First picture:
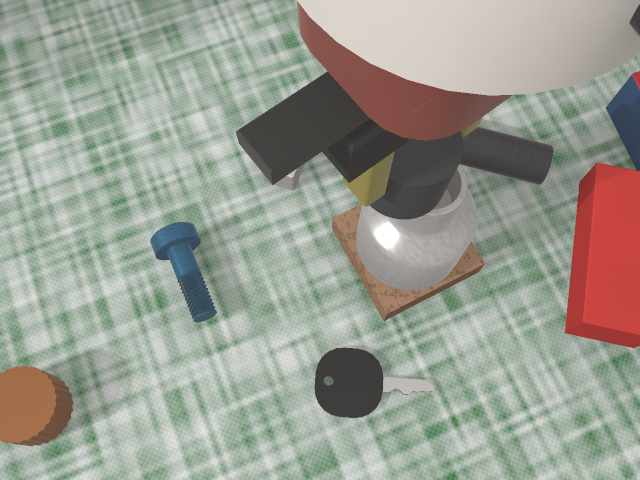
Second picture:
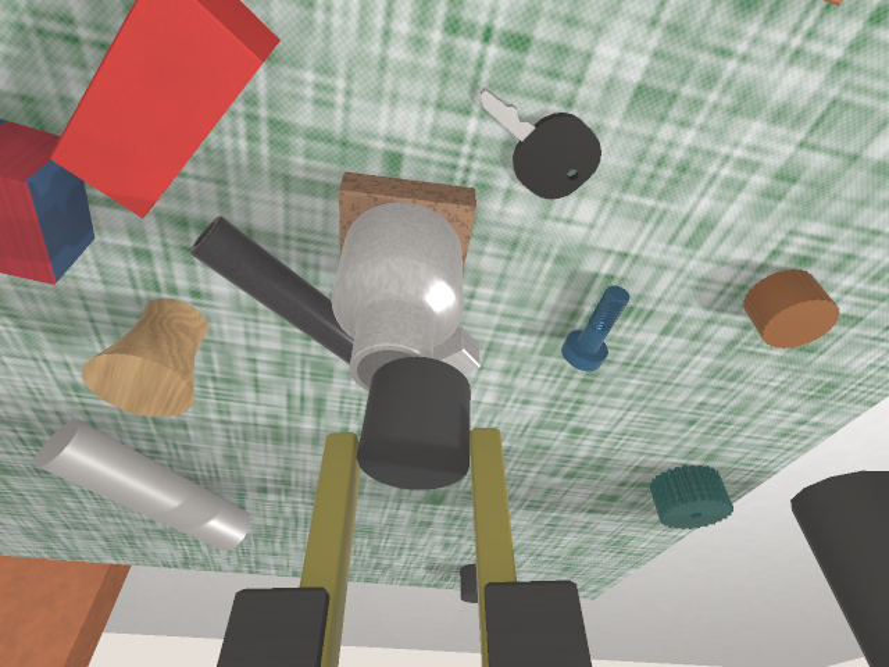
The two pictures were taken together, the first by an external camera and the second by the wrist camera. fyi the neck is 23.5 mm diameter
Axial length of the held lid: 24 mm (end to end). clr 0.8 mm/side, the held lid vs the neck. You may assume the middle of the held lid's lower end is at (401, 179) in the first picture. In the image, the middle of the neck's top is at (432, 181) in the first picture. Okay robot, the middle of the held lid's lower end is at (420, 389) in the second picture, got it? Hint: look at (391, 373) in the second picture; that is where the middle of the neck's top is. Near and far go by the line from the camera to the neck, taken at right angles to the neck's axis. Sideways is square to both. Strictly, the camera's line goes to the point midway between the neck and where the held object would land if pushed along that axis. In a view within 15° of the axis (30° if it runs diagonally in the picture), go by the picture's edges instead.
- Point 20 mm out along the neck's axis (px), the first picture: (443, 152)
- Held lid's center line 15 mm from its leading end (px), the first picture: (409, 156)
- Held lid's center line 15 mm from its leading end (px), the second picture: (416, 433)
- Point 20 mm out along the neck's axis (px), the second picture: (385, 434)
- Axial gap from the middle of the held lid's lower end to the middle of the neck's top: 1 mm
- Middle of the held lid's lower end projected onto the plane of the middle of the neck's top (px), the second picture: (420, 386)
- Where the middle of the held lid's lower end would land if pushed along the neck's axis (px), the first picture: (400, 180)

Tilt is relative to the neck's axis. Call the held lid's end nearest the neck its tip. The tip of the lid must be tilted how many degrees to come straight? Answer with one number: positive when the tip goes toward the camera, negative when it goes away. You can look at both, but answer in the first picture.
-2°

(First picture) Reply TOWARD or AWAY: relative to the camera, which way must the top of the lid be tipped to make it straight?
TOWARD

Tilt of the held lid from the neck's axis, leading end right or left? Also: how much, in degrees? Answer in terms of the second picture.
3 degrees right
